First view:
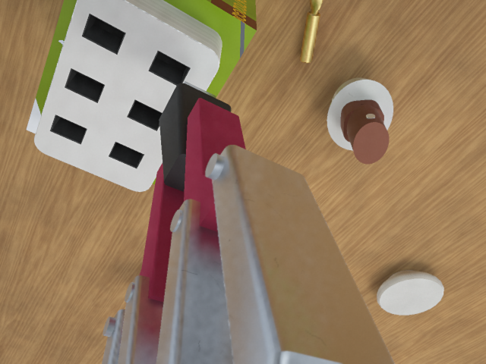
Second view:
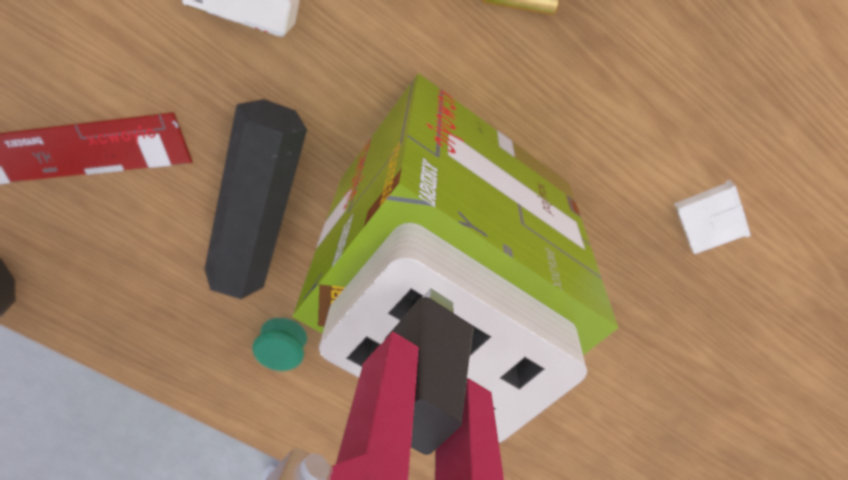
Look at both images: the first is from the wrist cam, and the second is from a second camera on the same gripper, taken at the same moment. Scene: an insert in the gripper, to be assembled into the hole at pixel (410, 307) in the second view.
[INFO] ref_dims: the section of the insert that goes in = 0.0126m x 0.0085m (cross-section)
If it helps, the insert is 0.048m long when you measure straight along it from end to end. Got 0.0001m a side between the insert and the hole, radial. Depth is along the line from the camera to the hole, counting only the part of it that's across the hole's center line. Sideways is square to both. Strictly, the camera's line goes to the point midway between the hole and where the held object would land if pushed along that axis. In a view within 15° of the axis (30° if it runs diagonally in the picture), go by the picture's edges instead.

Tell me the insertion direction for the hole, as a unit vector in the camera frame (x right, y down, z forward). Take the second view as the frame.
[0.06, -0.55, 0.83]

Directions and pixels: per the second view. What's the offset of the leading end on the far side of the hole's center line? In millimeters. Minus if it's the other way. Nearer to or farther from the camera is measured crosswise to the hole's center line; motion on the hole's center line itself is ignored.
-10.8

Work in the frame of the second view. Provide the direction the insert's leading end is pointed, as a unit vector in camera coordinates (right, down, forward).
[0.05, -0.47, 0.88]

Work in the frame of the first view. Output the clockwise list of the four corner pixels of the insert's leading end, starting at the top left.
(185, 81), (214, 95), (204, 112), (176, 98)

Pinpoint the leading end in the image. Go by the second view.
(429, 307)

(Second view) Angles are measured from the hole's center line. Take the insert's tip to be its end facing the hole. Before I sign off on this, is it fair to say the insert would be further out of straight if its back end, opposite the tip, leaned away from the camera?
No

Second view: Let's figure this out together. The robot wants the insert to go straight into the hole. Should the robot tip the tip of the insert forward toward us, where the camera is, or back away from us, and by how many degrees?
Forward toward us, 5 degrees.

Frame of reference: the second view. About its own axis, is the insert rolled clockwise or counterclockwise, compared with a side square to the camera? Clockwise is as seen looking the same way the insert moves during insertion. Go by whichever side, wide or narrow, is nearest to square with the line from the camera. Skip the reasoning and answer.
Clockwise

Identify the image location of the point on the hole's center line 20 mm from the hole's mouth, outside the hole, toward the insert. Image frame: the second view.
(406, 350)

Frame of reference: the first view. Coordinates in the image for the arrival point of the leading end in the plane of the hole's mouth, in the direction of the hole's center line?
(198, 82)

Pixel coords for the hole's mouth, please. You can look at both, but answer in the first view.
(169, 69)

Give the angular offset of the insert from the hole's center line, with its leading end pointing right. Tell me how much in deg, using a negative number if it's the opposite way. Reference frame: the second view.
0

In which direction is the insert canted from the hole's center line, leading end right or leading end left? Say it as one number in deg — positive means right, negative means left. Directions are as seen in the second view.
0

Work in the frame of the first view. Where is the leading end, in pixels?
(195, 97)

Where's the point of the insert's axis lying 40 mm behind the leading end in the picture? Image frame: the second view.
(425, 402)

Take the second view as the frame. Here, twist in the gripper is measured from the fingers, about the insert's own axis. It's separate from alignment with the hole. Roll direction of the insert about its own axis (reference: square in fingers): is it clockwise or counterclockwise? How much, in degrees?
0°

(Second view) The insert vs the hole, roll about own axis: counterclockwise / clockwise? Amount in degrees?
0°

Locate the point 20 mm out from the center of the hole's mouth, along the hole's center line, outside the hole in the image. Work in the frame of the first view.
(160, 93)

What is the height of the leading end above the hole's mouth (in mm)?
12.2 mm

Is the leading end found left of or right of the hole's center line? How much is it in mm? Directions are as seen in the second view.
Right, 5.8 mm

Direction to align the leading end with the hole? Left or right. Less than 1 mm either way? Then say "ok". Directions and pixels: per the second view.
Left

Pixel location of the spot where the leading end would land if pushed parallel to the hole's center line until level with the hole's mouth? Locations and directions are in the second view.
(430, 283)
